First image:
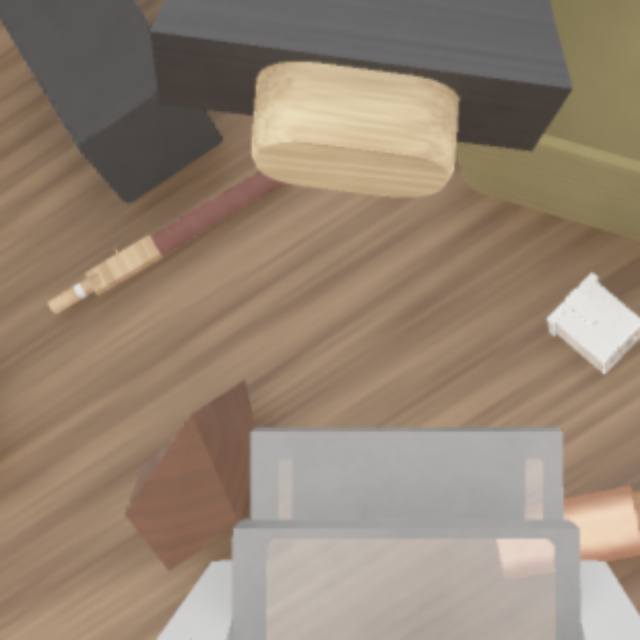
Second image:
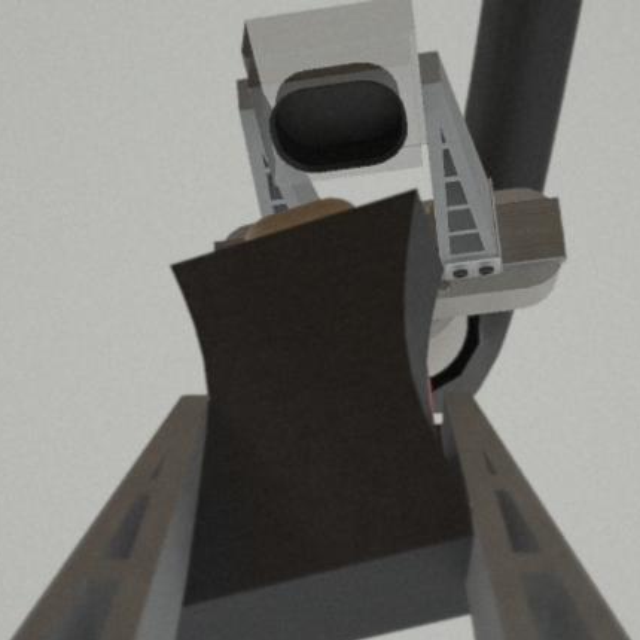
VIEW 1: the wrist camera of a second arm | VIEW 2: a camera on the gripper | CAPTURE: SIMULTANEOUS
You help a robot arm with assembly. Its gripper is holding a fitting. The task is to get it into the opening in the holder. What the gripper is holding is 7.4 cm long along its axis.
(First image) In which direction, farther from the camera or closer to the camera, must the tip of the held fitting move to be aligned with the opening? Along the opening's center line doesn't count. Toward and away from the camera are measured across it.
farther
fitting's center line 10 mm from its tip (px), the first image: (358, 81)
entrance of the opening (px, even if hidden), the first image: (408, 444)
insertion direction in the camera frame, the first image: [0.00, 1.00, -0.06]
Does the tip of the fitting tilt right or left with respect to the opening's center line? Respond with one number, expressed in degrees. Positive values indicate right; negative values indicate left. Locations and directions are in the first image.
-4
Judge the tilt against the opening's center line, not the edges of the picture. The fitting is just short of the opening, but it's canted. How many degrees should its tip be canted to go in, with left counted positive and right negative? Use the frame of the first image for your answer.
-4°
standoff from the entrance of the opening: 30 mm
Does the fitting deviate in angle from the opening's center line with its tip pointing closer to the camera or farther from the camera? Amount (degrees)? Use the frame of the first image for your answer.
0°
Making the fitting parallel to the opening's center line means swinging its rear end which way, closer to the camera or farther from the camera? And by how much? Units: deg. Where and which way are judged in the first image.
0°
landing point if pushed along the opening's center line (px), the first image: (351, 442)
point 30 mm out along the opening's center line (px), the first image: (409, 173)
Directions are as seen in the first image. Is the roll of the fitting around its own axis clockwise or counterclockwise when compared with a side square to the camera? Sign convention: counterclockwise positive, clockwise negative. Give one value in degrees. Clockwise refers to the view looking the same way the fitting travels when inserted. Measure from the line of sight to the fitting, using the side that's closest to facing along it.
+4
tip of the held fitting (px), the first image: (352, 171)
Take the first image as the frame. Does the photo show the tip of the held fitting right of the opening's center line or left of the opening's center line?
left
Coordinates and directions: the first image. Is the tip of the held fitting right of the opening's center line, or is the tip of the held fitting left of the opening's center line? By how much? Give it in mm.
6 mm left
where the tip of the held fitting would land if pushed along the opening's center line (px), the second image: (309, 140)
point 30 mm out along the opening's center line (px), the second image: (339, 225)
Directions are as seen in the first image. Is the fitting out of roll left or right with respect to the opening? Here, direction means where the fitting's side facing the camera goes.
right
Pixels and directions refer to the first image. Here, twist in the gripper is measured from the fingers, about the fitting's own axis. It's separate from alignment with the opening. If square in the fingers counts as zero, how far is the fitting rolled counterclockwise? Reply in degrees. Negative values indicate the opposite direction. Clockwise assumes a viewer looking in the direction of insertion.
+18
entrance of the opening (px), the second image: (338, 128)
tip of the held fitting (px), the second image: (307, 236)
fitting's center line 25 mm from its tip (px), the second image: (315, 335)
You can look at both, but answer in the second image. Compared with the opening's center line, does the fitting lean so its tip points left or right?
left
